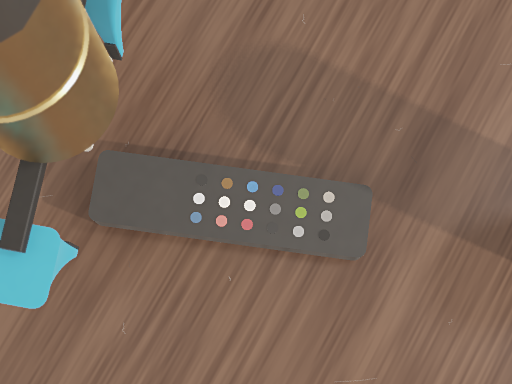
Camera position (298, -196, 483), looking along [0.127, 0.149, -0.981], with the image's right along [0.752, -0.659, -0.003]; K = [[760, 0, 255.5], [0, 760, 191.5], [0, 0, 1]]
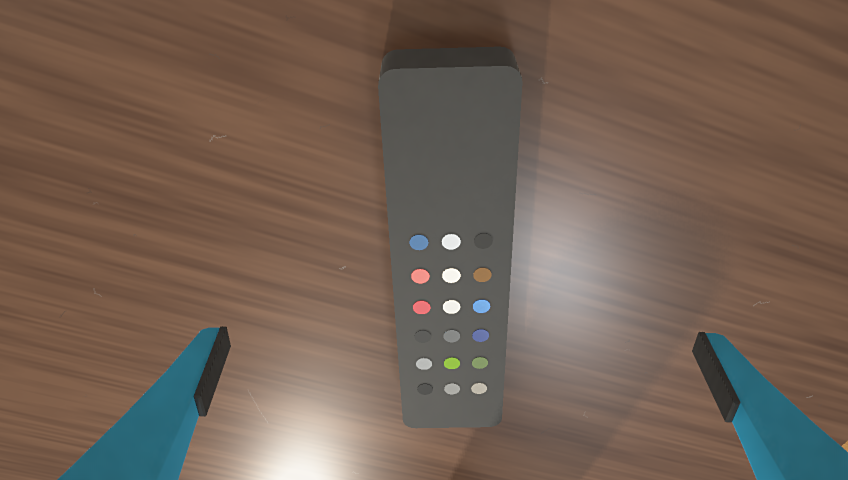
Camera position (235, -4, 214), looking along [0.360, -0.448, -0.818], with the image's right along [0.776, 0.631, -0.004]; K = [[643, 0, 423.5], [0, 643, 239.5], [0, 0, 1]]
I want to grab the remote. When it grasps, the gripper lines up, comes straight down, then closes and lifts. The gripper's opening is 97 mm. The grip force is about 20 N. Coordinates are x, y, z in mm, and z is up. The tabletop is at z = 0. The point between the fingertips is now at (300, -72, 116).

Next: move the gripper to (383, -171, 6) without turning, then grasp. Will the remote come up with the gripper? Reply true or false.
true

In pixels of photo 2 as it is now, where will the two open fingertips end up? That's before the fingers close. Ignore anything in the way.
(342, 374) and (550, 376)

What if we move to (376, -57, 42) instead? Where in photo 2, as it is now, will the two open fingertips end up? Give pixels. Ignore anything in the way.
(508, 260) and (797, 263)
